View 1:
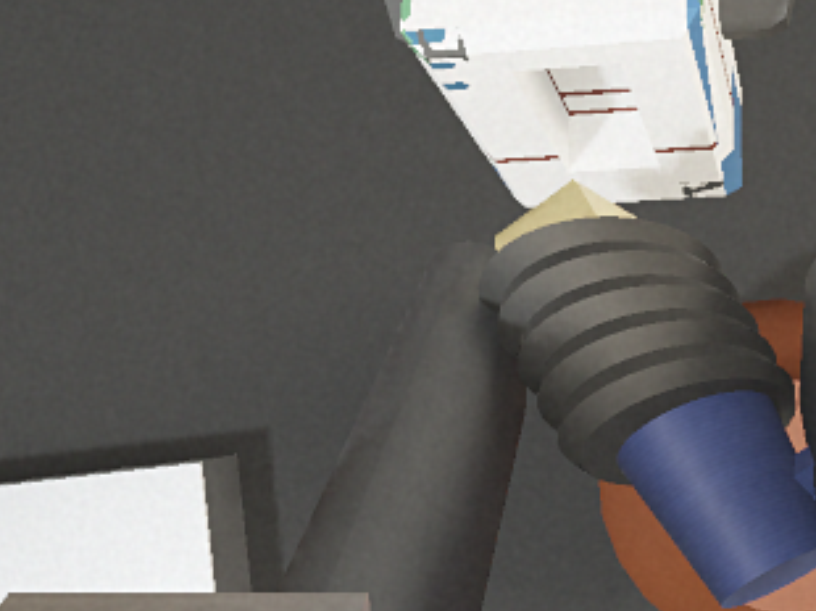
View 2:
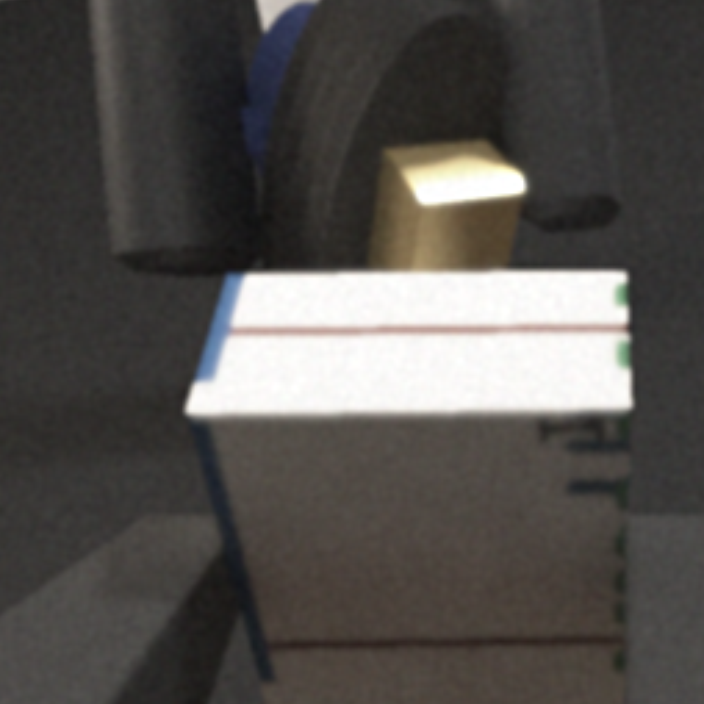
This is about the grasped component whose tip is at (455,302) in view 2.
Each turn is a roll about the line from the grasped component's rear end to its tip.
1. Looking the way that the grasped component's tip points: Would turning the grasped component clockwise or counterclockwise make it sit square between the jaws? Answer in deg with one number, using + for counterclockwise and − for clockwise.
-22.9
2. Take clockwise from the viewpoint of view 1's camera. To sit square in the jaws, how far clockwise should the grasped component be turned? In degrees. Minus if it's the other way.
22.9
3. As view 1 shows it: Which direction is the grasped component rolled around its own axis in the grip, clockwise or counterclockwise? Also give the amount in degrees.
22.9° counterclockwise
